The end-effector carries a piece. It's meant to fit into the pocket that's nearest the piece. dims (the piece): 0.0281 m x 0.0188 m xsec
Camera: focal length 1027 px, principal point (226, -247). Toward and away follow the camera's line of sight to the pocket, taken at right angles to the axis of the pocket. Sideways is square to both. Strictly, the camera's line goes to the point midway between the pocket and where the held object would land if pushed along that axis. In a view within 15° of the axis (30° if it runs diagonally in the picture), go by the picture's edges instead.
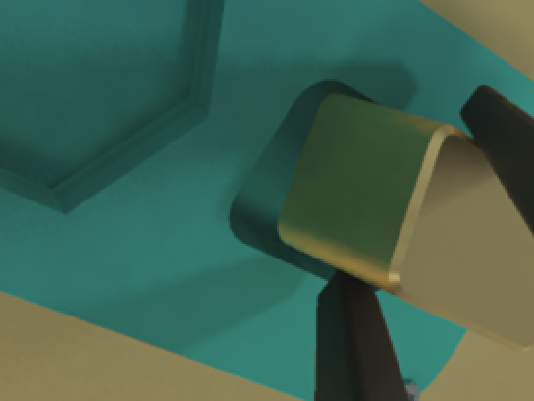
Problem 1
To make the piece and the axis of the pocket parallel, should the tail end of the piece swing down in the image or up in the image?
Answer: down
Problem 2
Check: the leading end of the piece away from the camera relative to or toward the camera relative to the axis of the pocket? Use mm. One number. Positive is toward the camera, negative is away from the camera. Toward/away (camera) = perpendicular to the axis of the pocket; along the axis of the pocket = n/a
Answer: 2
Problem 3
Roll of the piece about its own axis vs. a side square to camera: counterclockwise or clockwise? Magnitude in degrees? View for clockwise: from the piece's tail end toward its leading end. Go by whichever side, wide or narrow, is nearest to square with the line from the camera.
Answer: clockwise, 5 deg
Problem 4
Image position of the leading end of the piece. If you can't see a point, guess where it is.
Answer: (367, 195)
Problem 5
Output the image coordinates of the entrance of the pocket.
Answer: (349, 191)
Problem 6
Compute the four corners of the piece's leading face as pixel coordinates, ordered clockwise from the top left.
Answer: (324, 93), (447, 165), (407, 292), (273, 229)
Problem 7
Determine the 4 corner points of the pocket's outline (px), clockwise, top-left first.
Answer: (316, 66), (467, 157), (378, 304), (213, 229)
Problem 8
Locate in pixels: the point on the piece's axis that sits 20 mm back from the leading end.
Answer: (490, 242)
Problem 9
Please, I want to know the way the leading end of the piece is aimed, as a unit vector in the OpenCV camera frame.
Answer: [-0.60, 0.07, 0.80]
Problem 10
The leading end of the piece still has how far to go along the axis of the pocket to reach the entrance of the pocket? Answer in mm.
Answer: 4 mm
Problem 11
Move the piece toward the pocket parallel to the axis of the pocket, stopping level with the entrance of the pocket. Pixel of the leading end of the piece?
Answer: (349, 178)
